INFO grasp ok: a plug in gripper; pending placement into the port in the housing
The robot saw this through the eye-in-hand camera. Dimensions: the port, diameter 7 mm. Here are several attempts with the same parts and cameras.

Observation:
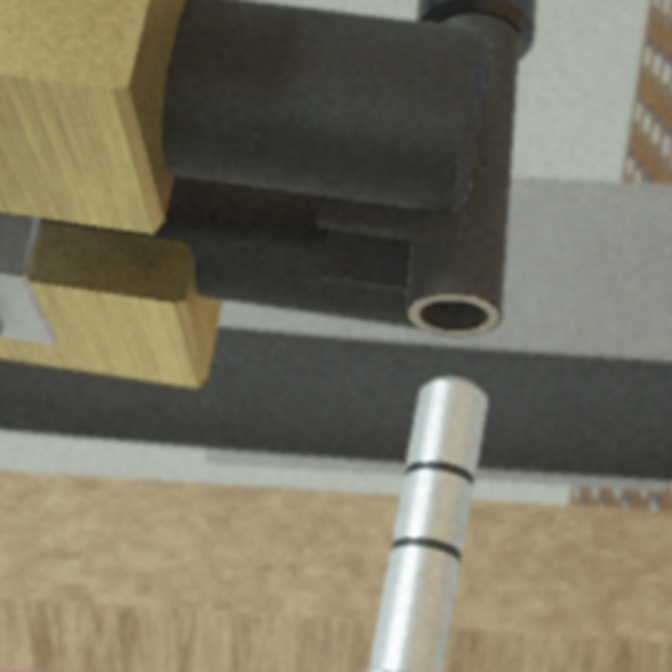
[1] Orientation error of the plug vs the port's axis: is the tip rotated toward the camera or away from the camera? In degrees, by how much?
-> away, 4°
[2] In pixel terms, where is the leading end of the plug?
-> (455, 388)
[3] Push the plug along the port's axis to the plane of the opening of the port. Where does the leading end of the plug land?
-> (461, 296)
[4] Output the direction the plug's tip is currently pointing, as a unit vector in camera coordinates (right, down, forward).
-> [0.19, -0.94, 0.29]

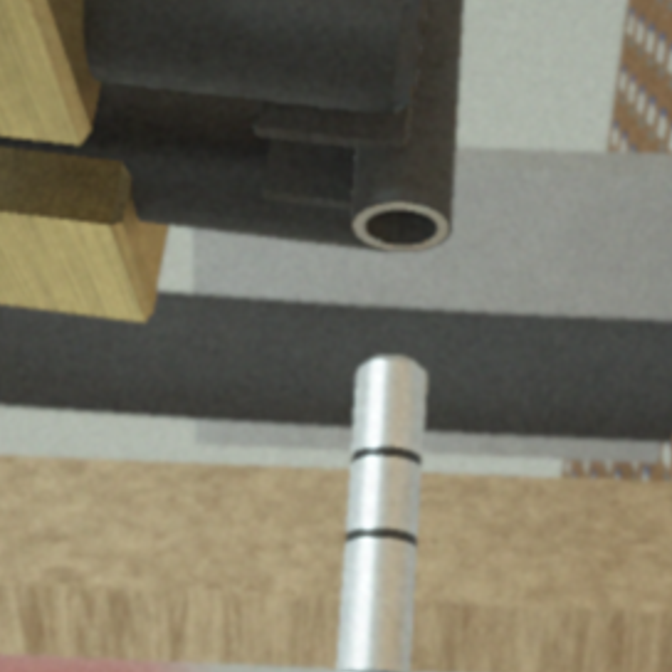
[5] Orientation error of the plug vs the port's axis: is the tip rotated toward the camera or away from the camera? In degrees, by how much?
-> 0°
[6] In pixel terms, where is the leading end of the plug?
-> (392, 365)
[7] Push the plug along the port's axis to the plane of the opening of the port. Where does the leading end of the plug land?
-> (401, 227)
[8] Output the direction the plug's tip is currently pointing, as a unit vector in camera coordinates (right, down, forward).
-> [0.07, -0.97, 0.22]
